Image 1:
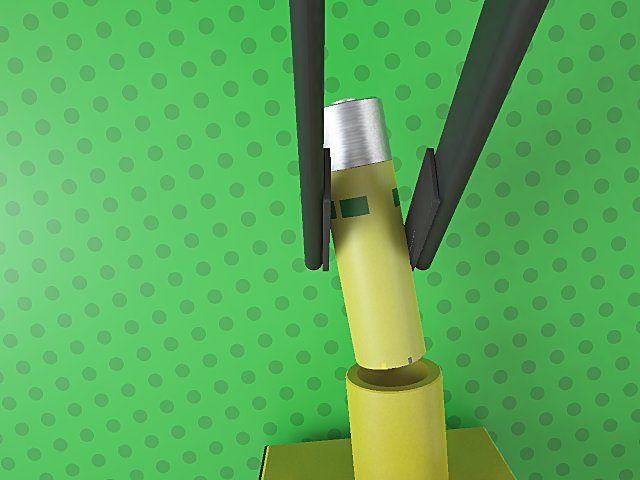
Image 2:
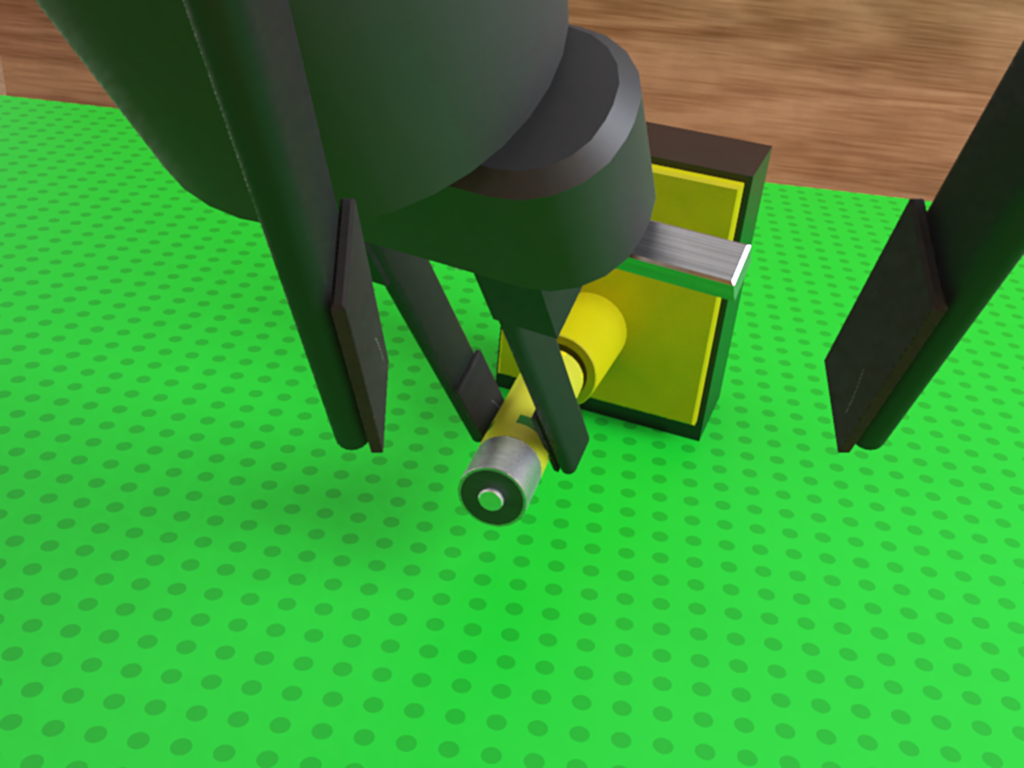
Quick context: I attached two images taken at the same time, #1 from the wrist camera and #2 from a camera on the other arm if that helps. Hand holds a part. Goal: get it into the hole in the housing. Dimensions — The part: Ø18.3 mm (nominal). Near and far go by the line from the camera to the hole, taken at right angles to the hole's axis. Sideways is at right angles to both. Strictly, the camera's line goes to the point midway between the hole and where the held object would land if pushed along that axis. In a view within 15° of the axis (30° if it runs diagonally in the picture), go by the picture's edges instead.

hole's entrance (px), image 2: [557, 371]
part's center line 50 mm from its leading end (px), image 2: [508, 465]
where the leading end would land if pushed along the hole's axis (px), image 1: [392, 373]
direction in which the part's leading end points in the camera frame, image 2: [0.27, -0.48, 0.83]
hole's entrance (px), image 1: [393, 371]
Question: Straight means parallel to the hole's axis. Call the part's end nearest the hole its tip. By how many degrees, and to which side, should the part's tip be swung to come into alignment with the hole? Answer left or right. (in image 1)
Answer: 6 degrees, left
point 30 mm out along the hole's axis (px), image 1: [384, 260]
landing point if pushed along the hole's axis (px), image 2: [558, 368]
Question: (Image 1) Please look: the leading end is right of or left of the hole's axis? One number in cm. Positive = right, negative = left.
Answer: -0.03
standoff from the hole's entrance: 0.48 cm
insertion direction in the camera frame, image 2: [0.37, -0.46, 0.81]
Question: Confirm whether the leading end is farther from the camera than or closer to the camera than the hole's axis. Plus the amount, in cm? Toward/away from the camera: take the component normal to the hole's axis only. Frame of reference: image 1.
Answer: closer, 0.12 cm
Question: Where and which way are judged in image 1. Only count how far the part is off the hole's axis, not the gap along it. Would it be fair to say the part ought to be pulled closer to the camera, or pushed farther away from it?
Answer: pushed
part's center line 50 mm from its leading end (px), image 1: [355, 166]
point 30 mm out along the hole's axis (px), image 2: [522, 418]
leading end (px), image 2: [553, 375]
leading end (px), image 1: [390, 355]
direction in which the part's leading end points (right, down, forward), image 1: [0.19, 0.97, 0.14]
